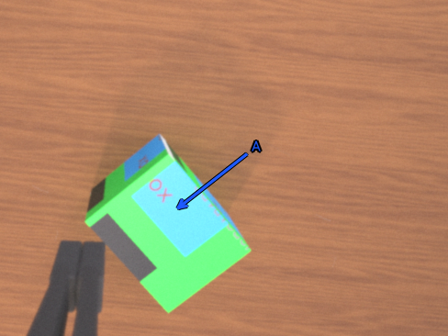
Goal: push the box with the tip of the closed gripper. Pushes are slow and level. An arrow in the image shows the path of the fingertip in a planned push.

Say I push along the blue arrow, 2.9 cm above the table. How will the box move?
It slides along with almost no turn.

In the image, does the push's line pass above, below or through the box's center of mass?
Through it

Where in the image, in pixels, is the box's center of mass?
(163, 216)

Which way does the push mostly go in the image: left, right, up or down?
left

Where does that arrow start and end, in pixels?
From (246, 154) to (178, 207)
